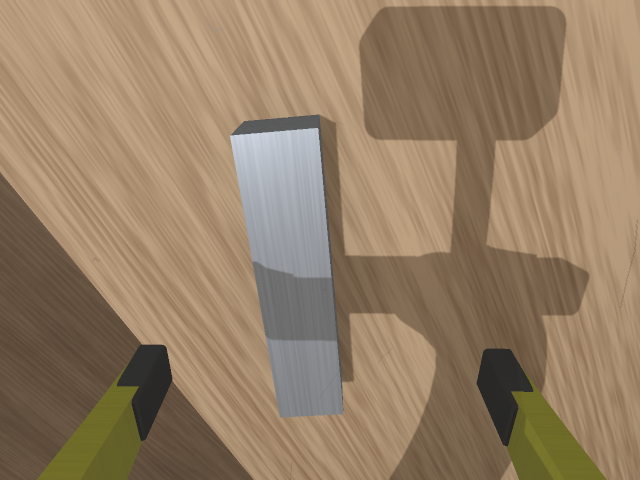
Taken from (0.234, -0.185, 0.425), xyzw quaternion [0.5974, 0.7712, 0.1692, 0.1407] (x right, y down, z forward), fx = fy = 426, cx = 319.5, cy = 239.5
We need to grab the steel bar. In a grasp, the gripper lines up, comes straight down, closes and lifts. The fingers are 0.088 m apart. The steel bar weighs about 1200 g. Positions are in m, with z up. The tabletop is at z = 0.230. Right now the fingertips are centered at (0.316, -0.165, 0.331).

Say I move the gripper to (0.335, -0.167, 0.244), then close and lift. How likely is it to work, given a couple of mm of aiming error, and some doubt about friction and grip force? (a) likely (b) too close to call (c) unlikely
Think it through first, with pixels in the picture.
Open fingertips: (221, 268) and (401, 270)
Their height above the table: 0.014 m
Way in: clear.
The fingers overlap it by 0.018 m from their tips.
Width at the pads: 0.034 m
Once gripped, the pads press on it head-on.
Weight: about 1200 g
Center of mass: (297, 279), 0.004 m horizontally from the middle of where it's gripped
The pads can hold that.
Answer: a

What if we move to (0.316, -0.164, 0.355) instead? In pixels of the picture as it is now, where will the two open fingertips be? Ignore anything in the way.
(140, 433) and (516, 439)
